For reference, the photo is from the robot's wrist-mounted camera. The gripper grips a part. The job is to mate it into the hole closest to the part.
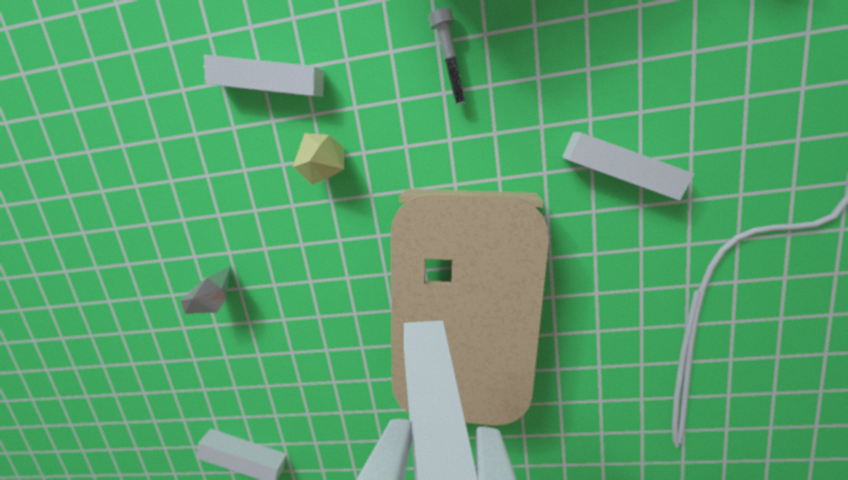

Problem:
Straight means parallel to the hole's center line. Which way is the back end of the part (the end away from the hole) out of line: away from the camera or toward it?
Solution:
Away from the camera

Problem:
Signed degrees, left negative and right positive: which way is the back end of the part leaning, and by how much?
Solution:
+15°

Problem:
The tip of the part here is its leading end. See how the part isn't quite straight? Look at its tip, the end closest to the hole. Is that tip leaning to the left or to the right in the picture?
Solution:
Left
